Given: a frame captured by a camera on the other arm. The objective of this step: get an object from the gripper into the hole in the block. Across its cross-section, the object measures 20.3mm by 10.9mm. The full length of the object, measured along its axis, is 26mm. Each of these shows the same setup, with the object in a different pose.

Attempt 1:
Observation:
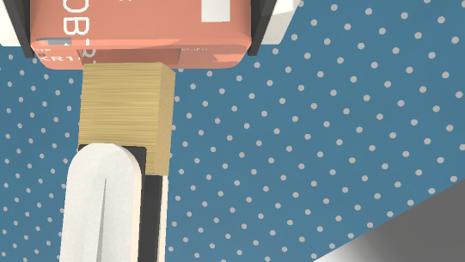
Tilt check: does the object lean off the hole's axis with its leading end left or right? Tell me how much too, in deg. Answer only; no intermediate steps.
5° right
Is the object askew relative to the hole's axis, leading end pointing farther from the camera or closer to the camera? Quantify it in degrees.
1° closer
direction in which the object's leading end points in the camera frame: [0.07, -1.00, 0.00]

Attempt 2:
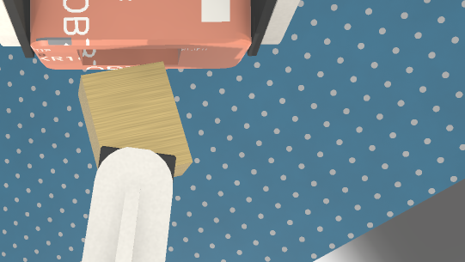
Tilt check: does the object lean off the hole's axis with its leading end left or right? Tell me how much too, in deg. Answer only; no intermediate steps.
14° left
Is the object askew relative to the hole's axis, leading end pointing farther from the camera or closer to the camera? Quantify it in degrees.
11° farther
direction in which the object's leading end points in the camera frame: [-0.26, -0.95, 0.19]

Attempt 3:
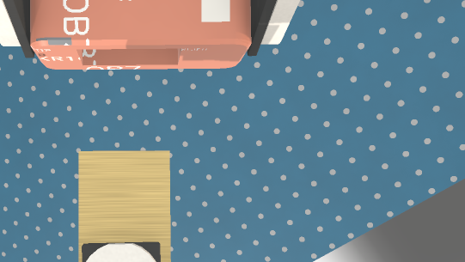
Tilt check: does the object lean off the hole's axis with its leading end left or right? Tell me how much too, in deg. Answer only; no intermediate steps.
0°
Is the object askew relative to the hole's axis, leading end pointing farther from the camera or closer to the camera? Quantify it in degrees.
2° farther
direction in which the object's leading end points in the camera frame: [-0.01, -1.00, 0.06]

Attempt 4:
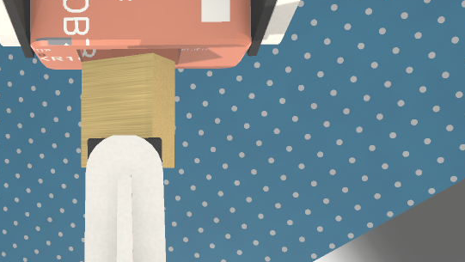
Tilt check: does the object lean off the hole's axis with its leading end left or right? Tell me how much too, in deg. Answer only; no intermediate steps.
1° right
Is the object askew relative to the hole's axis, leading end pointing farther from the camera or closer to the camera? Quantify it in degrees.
3° closer
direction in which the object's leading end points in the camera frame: [0.00, -1.00, -0.02]

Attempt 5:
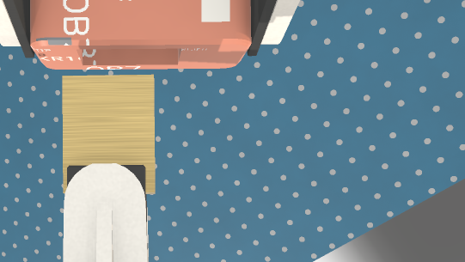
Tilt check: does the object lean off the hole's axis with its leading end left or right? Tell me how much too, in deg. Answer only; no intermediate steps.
0°
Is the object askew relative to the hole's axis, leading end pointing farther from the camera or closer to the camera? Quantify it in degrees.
0°
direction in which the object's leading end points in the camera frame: [-0.01, -1.00, 0.02]

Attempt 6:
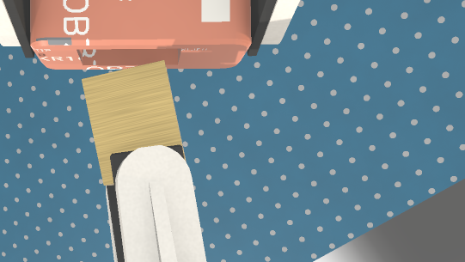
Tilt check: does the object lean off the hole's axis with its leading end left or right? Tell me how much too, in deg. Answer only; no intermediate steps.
11° left
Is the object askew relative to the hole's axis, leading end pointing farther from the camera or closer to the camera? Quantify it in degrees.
1° closer
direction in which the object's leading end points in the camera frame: [-0.21, -0.98, 0.00]

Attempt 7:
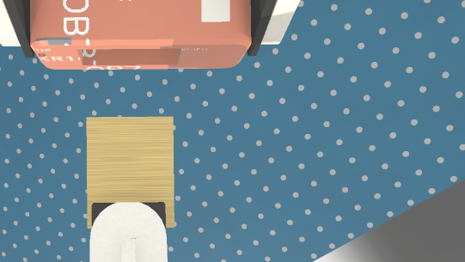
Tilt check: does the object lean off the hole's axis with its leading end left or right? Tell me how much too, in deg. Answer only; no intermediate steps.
0°
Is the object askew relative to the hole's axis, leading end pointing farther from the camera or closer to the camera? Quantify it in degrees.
0°
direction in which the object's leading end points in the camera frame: [-0.01, -1.00, 0.02]
